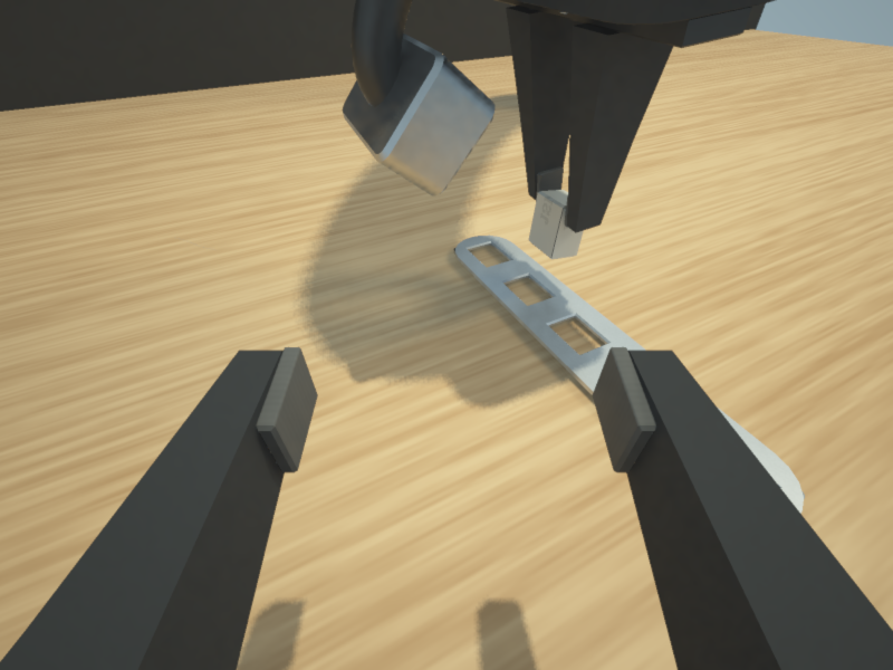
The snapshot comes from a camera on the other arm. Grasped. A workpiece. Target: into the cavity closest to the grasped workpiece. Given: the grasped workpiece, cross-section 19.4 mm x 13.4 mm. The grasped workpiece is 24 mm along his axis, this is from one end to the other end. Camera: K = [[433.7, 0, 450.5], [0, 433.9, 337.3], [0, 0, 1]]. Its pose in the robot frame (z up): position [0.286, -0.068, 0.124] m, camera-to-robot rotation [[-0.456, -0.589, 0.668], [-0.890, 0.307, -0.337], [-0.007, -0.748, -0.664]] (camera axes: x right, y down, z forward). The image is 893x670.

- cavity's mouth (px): (528, 288)
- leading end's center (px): (551, 249)
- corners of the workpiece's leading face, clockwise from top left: (530, 242), (551, 240), (573, 256), (551, 259)
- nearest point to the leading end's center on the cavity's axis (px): (532, 254)
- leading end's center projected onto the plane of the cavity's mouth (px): (545, 283)

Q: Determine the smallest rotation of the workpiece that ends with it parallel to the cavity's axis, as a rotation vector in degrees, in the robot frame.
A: [-6, -2, 0]

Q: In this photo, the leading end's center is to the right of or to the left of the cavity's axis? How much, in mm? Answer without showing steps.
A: 7.9 mm right

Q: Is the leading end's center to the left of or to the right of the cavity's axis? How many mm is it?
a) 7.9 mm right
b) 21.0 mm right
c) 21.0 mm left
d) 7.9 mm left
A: a

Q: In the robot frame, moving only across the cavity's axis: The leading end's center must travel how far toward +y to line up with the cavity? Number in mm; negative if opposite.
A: +10.1

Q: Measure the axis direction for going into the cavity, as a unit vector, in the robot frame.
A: [0.00, 0.00, -1.00]

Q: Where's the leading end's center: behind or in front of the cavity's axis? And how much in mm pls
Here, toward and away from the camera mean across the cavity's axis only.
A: 6.3 mm behind

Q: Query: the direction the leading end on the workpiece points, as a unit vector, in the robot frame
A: [-0.03, 0.11, -0.99]

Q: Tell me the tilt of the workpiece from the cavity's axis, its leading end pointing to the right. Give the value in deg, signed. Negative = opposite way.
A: -4
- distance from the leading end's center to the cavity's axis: 10.1 mm
